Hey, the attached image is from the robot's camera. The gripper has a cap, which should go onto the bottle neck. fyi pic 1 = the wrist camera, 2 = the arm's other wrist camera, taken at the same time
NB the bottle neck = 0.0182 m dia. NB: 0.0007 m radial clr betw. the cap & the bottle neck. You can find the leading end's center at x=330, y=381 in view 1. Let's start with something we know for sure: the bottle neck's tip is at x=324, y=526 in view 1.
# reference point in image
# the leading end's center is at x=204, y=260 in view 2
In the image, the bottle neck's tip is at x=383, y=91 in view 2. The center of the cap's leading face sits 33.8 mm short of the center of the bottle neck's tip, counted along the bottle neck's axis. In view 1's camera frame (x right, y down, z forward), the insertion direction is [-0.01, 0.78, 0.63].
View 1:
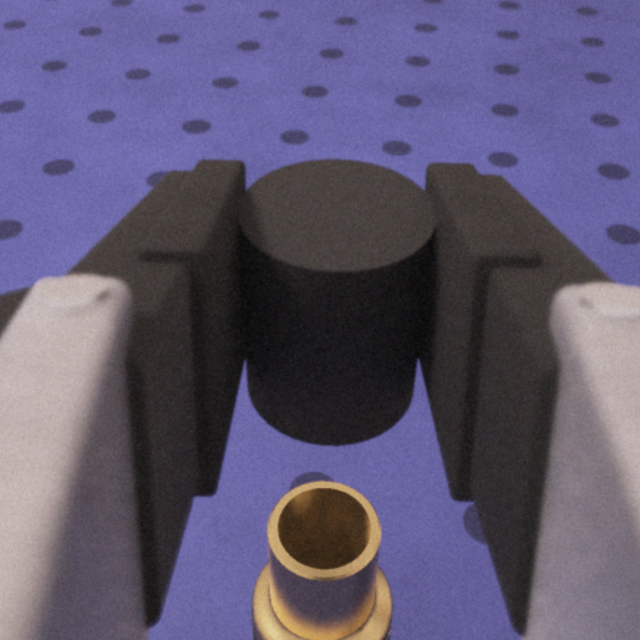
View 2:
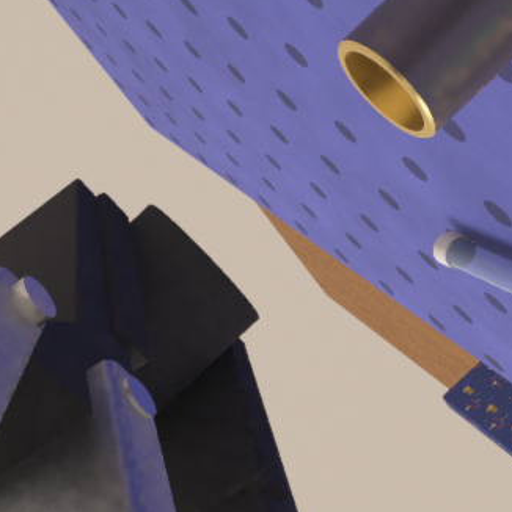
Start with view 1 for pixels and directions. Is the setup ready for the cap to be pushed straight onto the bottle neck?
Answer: Yes. It's lined up and straight, so push it straight on.
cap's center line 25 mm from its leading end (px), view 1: x=336, y=228
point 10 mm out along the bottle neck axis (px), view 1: x=325, y=488
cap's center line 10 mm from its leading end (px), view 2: x=152, y=309
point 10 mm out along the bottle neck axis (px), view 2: x=330, y=142
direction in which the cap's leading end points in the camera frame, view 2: [0.72, -0.69, -0.06]
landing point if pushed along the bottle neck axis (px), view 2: x=383, y=90
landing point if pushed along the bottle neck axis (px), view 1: x=326, y=528
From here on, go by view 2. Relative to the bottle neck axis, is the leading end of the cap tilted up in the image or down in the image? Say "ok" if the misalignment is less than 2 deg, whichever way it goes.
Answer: ok
